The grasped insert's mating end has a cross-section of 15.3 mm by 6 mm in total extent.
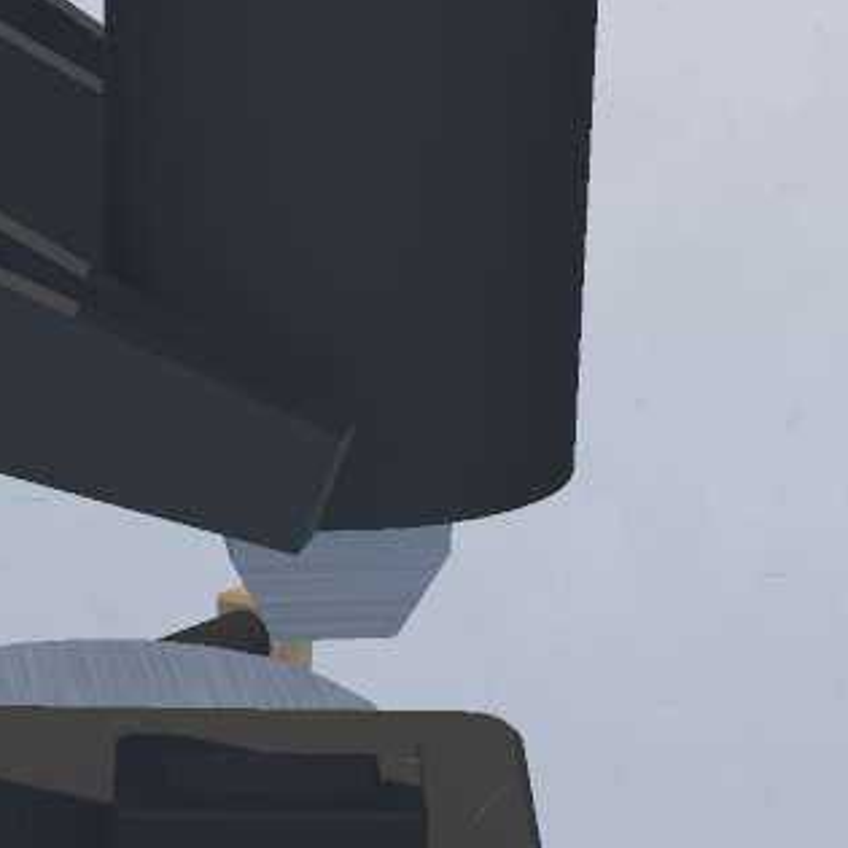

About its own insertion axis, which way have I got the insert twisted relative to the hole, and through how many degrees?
Counterclockwise, through 7.0 degrees.
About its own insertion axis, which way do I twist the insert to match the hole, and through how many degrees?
Clockwise, through 7.0 degrees.
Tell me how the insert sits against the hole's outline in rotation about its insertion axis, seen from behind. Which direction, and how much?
Counterclockwise, 7.0 degrees
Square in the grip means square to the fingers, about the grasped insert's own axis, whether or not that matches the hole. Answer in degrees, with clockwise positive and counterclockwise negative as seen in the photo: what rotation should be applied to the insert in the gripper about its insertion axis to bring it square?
+26.7°
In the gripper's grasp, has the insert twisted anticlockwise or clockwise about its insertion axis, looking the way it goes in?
Anticlockwise
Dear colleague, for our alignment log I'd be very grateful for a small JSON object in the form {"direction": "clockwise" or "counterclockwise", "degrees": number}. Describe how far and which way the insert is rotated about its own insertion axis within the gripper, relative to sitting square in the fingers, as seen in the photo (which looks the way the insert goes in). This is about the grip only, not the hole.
{"direction": "counterclockwise", "degrees": 26.7}
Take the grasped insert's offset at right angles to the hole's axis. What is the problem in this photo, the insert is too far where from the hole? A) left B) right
B
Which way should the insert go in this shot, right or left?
It should go left.
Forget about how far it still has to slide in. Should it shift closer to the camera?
No
